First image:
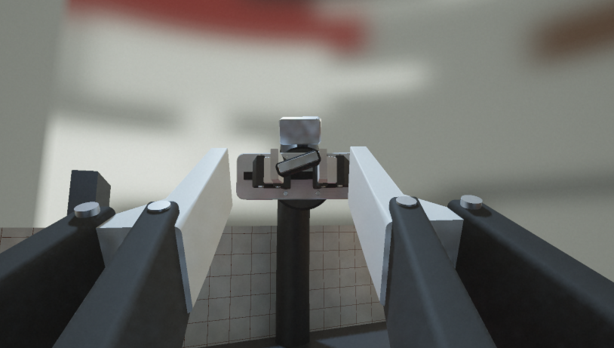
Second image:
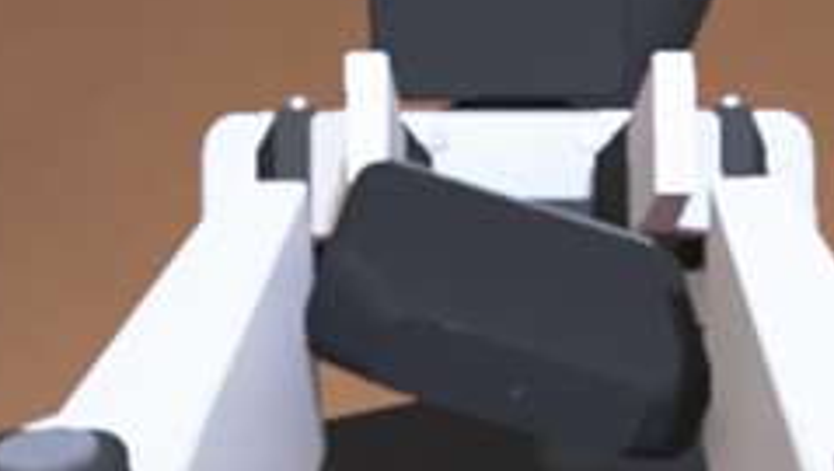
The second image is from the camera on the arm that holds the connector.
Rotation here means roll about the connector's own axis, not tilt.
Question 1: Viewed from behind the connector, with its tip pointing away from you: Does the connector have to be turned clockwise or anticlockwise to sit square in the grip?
Anticlockwise
